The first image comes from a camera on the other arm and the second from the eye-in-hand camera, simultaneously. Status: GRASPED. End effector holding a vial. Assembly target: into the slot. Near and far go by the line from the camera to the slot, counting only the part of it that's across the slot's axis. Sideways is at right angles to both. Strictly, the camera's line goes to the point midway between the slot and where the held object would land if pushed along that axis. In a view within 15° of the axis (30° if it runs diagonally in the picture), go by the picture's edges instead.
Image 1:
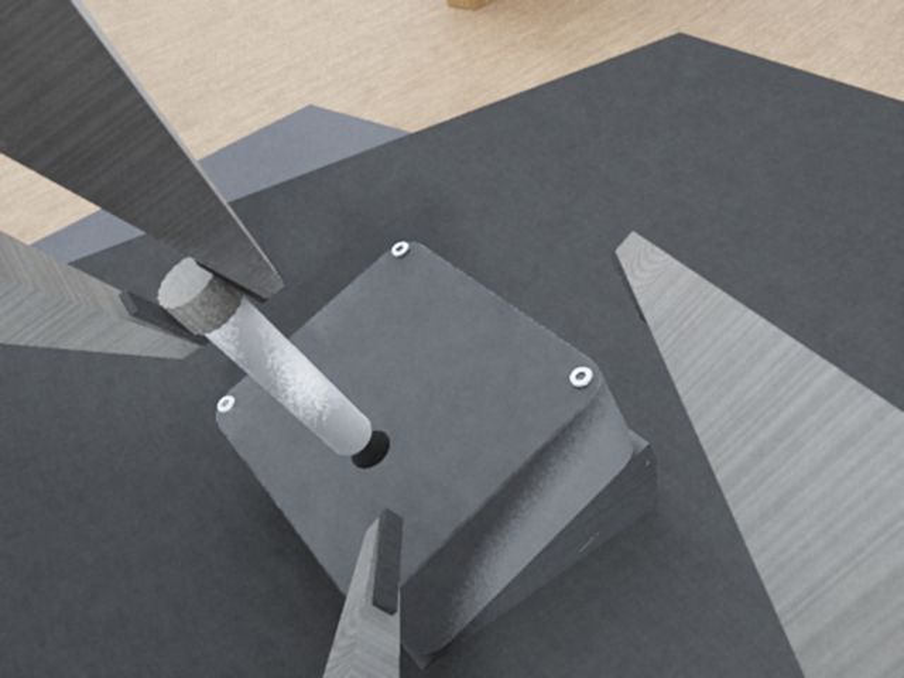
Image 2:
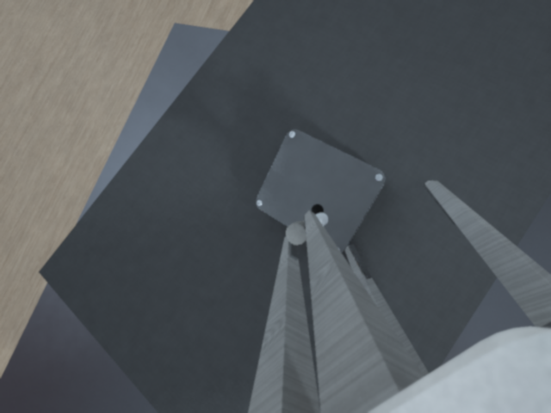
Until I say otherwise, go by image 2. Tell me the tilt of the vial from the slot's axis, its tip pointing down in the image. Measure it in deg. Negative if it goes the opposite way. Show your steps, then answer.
Tip at (321, 219)
50 mm back along its center line: (300, 231)
If it were straight, that would be at (303, 228)
The difference has a component of 3.6 px down in the image
At about 1.7 px/mm, that's 3.6 / 1.7 = 2.1 mm
Its rear end leans asin(2.1 / 50) = 2° that way, so its tip points up in the image
=> -2

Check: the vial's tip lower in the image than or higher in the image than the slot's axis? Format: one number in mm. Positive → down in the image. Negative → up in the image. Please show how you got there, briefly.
Tip at (321, 219), slot at (317, 210)
Gap along the axis ≈ 16.1 mm
Pushed straight in, it lands at (326, 217)
Its miss has a component of 6.4 px down in the image
Scale that way ≈ 1.21 px/mm
Offset = 6.4 / 1.21 = 5.3 mm
=> 5.3

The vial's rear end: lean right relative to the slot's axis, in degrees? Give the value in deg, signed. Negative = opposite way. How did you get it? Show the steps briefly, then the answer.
Tip at (321, 219)
50 mm back along its center line: (300, 231)
If it were straight, that would be at (303, 228)
The difference has a component of 3.0 px left
At about 1.65 px/mm, that's 3.0 / 1.65 = 1.8 mm
Its rear end leans asin(1.8 / 50) = 2° that way, so its tip points right
=> -2
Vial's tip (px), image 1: (353, 437)
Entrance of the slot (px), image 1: (370, 449)
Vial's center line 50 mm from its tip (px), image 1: (211, 303)
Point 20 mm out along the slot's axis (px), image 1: (329, 404)
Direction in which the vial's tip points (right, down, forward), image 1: [0.44, 0.57, 0.70]
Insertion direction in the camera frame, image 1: [0.40, 0.60, 0.70]
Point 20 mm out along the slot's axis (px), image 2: (311, 212)
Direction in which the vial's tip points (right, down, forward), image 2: [0.38, -0.11, 0.92]
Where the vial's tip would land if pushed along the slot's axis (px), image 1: (386, 473)
